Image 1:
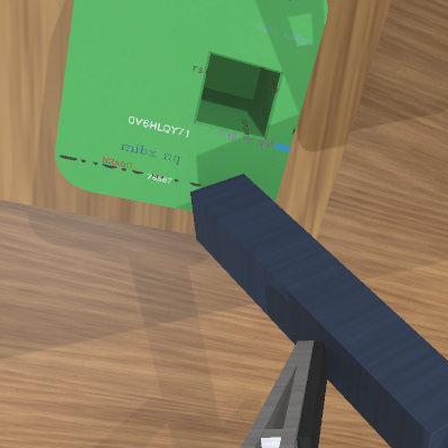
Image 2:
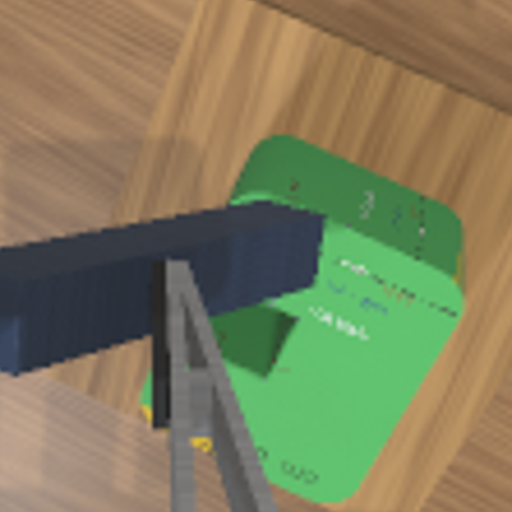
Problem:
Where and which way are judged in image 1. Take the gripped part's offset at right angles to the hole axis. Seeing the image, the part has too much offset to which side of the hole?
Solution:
The left
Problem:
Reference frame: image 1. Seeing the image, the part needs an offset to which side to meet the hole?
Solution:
The right
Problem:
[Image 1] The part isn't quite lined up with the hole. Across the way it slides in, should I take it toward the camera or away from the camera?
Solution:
toward
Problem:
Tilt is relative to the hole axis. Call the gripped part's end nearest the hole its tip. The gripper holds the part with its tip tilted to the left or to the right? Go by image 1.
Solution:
The tip is tilted to the left.
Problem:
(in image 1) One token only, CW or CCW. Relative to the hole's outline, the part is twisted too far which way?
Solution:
CCW
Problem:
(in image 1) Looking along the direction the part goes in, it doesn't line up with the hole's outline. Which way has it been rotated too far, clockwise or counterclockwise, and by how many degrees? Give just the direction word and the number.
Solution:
counterclockwise 20
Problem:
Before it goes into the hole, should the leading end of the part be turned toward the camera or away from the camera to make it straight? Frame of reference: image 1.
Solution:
away
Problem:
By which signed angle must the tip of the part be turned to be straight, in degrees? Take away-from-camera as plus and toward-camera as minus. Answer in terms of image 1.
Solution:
+13°
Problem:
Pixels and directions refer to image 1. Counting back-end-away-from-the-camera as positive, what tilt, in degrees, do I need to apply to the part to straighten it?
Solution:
-13 degrees
